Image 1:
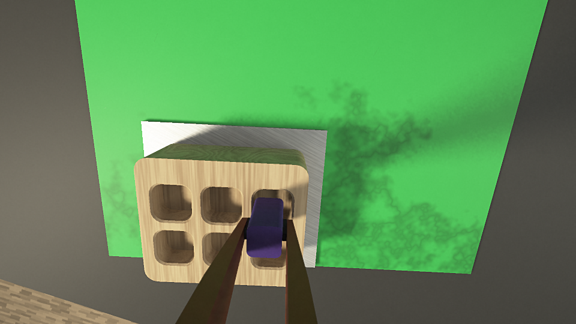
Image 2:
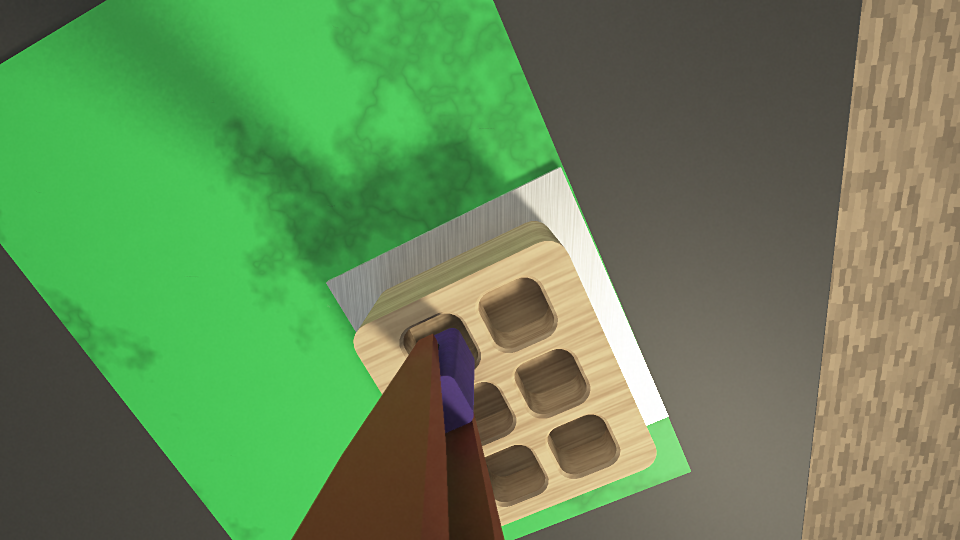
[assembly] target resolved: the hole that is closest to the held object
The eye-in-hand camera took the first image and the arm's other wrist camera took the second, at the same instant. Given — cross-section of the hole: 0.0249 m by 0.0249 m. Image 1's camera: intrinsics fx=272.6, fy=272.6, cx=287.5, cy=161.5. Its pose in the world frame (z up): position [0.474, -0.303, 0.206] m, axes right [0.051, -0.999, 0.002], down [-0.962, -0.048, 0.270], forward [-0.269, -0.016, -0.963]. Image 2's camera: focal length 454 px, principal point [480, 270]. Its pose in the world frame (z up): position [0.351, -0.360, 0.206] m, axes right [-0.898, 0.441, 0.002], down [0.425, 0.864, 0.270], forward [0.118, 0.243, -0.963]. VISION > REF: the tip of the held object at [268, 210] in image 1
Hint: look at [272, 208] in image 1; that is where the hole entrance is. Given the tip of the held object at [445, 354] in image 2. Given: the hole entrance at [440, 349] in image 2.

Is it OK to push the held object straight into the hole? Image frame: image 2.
Yes. It's lined up and straight, so guide it straight in.
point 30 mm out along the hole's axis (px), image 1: [269, 232]
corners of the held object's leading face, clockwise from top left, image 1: [254, 197], [283, 198], [282, 224], [254, 223]
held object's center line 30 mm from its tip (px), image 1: [265, 235]
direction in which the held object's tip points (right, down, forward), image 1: [0.00, -0.27, 0.96]
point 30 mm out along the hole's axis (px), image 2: [432, 390]
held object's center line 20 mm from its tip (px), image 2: [441, 381]
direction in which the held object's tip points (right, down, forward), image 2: [0.00, -0.27, 0.96]
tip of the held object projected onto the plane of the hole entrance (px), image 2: [446, 353]
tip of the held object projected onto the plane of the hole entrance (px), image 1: [269, 210]
